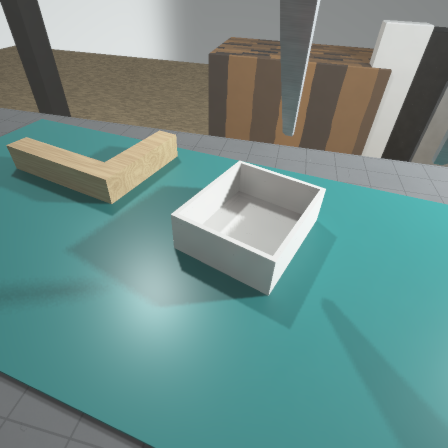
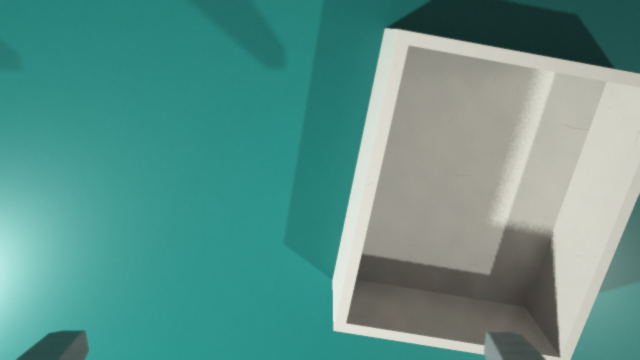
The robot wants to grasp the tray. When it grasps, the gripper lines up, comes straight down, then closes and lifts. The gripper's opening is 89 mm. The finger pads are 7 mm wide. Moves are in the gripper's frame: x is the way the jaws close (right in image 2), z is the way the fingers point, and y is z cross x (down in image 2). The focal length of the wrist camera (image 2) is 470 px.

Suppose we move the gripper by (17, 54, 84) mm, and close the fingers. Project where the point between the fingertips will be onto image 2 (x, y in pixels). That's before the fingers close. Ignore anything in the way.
(345, 323)

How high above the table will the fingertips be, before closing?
14 mm

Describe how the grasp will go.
A finger hits the tray on the way in.

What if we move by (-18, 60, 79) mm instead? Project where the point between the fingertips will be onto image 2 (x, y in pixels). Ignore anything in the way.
(264, 341)

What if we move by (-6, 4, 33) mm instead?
(273, 280)

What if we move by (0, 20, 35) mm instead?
(296, 323)
